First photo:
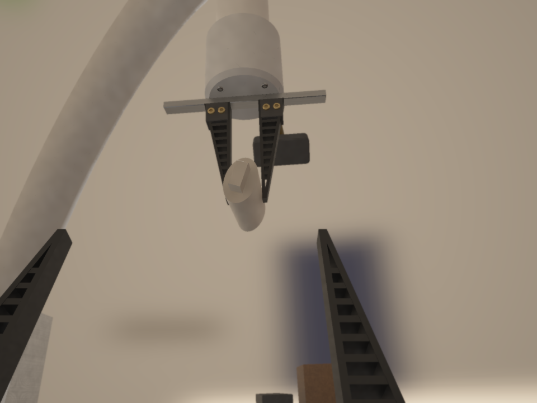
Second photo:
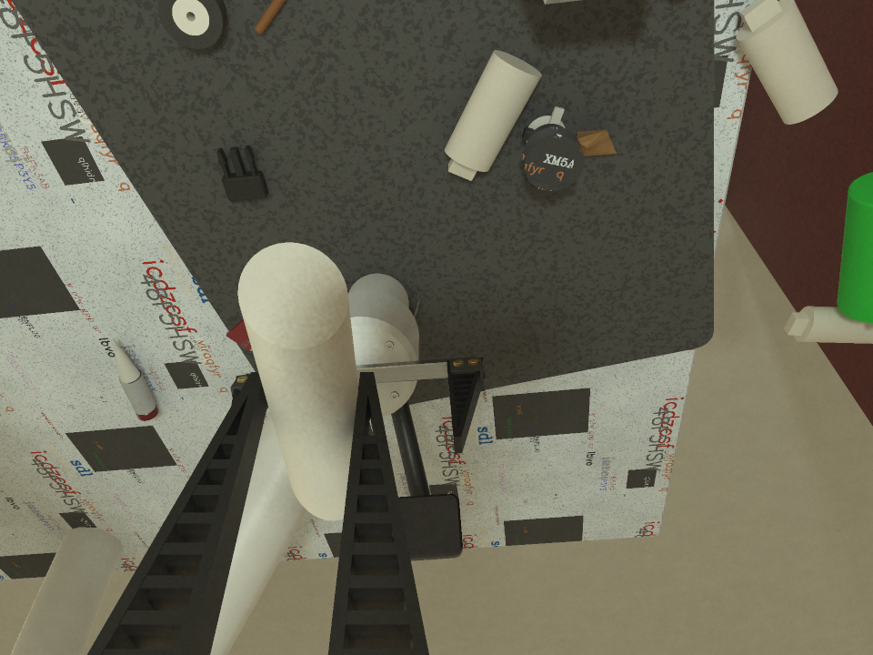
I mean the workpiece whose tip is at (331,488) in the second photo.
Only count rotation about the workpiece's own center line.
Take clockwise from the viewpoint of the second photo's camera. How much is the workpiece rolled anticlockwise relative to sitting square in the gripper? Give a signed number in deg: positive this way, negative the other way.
+20

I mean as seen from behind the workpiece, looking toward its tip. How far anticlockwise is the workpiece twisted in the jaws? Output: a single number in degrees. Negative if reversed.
+20
